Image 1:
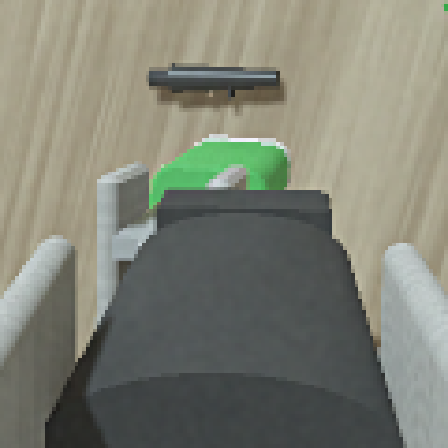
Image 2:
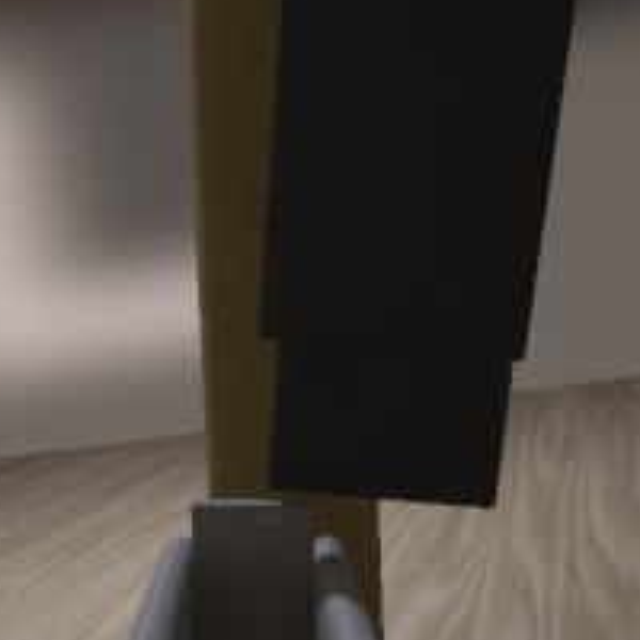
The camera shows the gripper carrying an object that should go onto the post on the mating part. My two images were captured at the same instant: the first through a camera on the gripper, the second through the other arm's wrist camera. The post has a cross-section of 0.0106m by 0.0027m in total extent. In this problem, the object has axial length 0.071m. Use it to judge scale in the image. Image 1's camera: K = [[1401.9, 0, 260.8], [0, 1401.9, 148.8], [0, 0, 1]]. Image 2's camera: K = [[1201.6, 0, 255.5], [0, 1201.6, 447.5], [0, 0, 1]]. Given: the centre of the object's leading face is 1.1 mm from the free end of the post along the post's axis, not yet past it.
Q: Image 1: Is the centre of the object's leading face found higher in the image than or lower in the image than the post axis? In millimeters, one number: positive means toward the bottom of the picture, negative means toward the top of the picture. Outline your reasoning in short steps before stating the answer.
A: Leading end at (245,237), post at (155,250)
Gap along the axis ≈ 1.1 mm
Pushed straight on, it lands at (246,235)
Its miss has a component of 16.7 px toward the top of the picture
Scale that way ≈ 8.27 px/mm
Offset = 16.7 / 8.27 = 2.0 mm
=> -2.0
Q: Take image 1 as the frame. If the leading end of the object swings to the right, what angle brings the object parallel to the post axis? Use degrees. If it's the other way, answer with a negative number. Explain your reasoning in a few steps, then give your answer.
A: Leading end at (245,237)
50 mm back along its center line: (231,361)
If it were straight, that would be at (180,332)
The difference has a component of 50.6 px to the right
At about 11.94 px/mm, that's 50.6 / 11.94 = 4.2 mm
Its tail end leans asin(4.2 / 50) = 5° that way, so its leading end points to the left
=> 5
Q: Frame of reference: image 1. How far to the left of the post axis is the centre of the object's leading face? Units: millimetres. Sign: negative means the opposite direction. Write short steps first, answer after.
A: Leading end at (245,237), post at (155,250)
Gap along the axis ≈ 1.1 mm
Pushed straight on, it lands at (246,235)
Its miss has a component of 91.3 px to the right
Scale that way ≈ 8.29 px/mm
Offset = 91.3 / 8.29 = 11.0 mm
=> -11.0
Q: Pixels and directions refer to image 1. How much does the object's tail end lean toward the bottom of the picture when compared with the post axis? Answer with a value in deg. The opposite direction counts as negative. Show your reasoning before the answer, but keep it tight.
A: Leading end at (245,237)
50 mm back along its center line: (231,361)
If it were straight, that would be at (180,332)
The difference has a component of 28.8 px toward the bottom of the picture
At about 11.83 px/mm, that's 28.8 / 11.83 = 2.4 mm
Its tail end leans asin(2.4 / 50) = 3° that way, so its leading end points toward the top of the picture
=> 3
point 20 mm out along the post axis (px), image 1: (123,282)
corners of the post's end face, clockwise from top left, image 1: (112,236), (200,242), (198,264), (111,258)
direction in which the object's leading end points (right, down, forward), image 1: [0.01, -0.14, 0.99]
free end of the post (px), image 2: (252,502)
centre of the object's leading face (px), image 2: (376,485)
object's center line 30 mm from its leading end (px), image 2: (412,139)
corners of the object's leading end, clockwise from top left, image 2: (267,463), (474,481), (497,510), (267,490)
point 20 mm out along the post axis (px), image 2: (252,271)
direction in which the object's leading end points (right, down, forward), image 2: [-0.08, 0.98, 0.19]
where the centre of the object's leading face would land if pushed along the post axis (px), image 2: (376,498)
